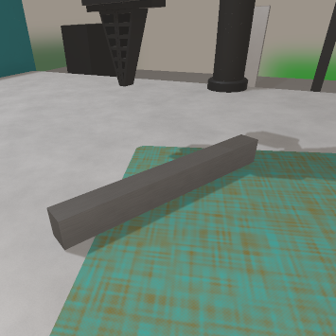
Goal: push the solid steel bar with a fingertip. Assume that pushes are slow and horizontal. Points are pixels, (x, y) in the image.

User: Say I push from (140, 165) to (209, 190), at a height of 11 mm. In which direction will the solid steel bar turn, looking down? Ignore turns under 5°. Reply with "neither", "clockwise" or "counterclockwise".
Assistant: clockwise
